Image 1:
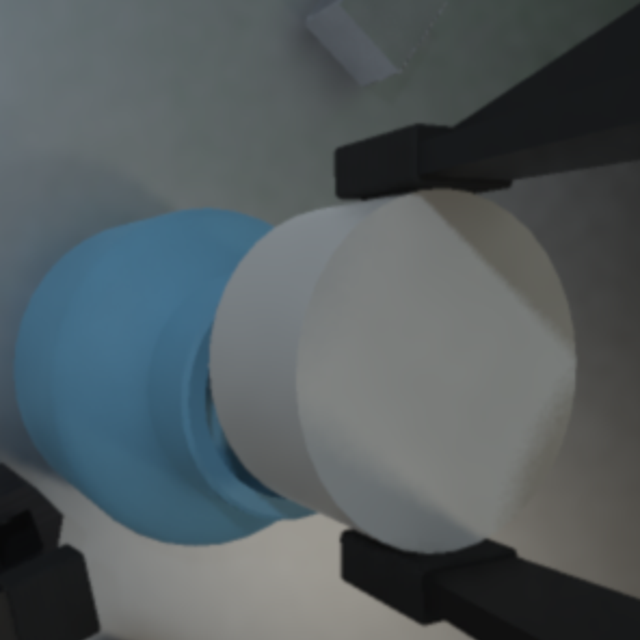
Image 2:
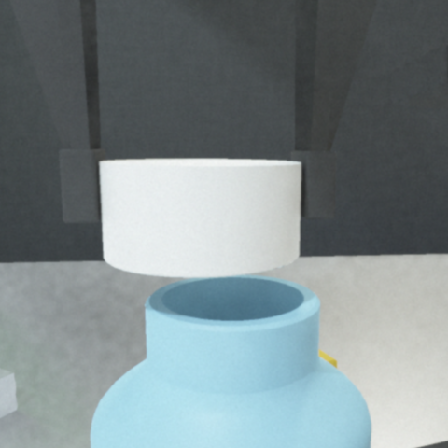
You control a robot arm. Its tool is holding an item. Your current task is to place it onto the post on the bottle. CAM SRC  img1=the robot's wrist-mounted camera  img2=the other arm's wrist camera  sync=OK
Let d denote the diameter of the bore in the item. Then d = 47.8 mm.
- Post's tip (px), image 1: [297, 394]
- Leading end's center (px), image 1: [340, 357]
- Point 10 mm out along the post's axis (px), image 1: [331, 401]
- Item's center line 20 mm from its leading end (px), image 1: [428, 367]
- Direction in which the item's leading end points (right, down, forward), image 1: [-0.38, 0.00, 0.93]
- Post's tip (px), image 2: [233, 296]
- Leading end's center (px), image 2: [203, 252]
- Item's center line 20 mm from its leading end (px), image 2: [203, 177]
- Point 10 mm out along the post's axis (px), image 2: [233, 260]
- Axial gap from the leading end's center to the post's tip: 12.3 mm
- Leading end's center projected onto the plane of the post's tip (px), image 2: [204, 296]
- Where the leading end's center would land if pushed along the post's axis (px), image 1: [298, 352]
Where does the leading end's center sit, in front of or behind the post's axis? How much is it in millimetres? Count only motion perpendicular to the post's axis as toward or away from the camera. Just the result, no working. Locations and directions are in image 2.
In front, 0.2 mm
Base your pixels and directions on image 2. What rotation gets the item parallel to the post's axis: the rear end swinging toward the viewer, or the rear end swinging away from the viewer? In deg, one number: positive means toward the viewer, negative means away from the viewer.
0.0
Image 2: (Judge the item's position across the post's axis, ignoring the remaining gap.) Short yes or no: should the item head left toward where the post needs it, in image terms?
No
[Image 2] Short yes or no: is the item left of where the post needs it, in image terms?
Yes
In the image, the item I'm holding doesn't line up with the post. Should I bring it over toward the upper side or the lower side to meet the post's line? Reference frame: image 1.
lower
